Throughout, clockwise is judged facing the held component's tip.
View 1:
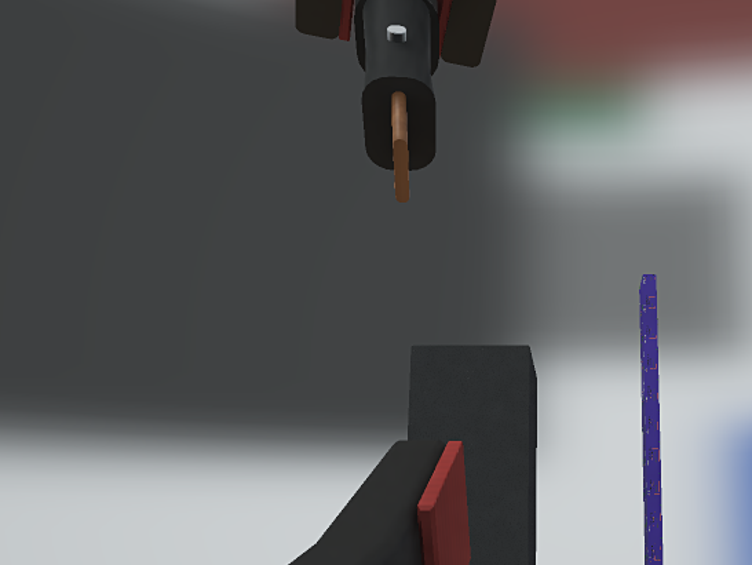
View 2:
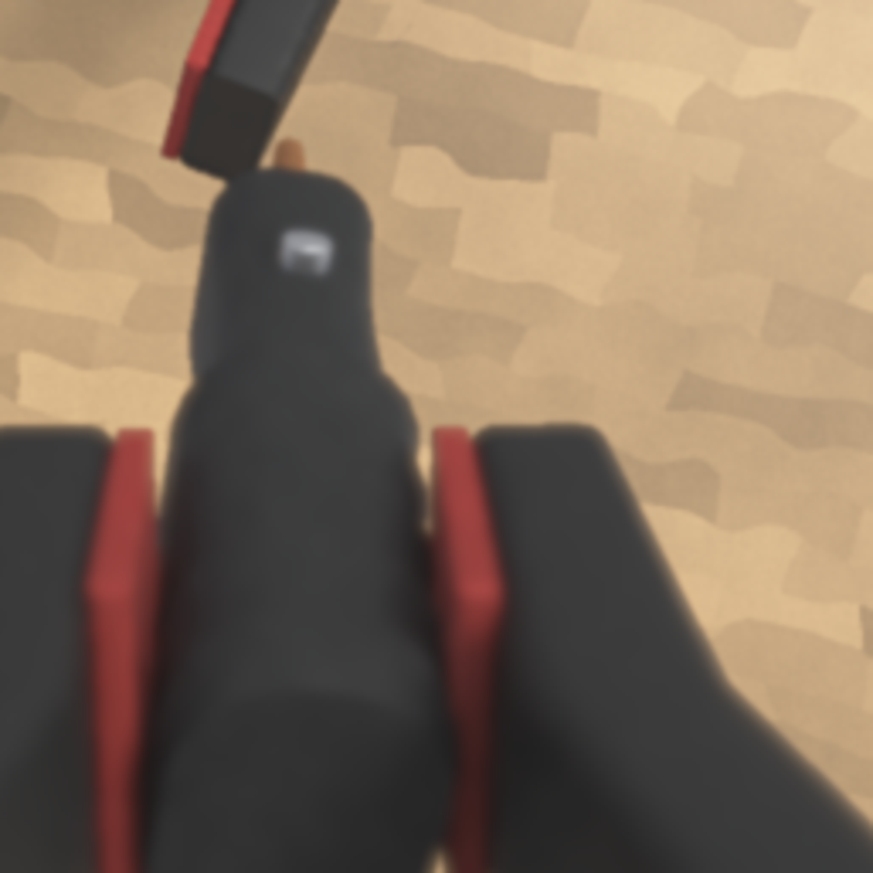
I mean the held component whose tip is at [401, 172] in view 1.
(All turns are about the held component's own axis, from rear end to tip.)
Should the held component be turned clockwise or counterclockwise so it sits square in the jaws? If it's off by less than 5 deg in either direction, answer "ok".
clockwise
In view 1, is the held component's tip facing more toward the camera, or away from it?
toward
